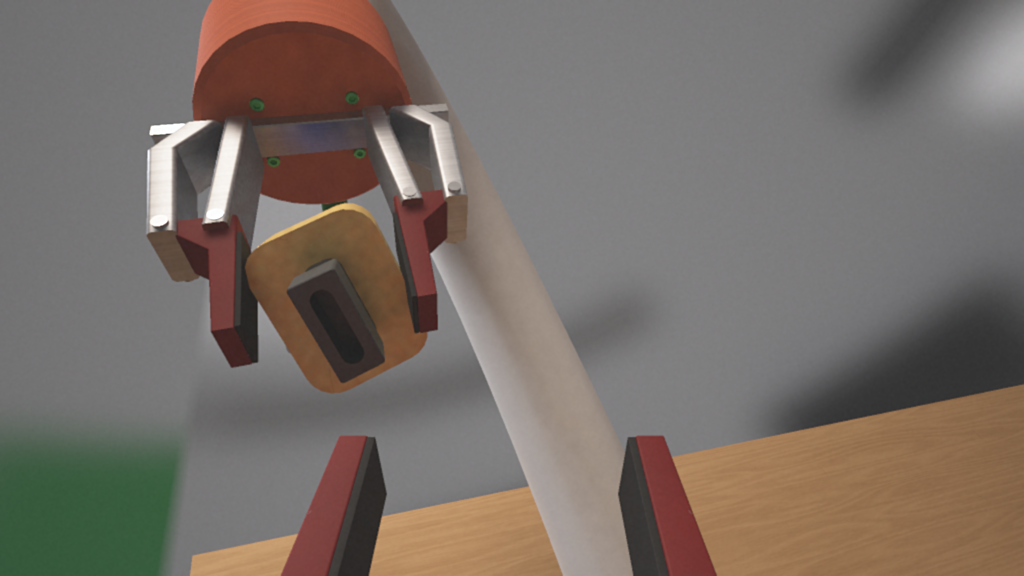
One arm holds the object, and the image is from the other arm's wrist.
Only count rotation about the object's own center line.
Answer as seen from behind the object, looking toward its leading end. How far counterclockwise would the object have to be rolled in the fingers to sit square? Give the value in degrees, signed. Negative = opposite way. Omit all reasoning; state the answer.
18.2
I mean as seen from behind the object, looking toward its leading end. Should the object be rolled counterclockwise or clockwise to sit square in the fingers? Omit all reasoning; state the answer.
Counterclockwise
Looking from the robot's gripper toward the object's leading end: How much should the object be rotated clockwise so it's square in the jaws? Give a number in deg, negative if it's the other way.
-18.2
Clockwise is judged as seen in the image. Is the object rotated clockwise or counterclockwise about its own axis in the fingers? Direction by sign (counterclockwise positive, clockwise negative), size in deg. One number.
18.2
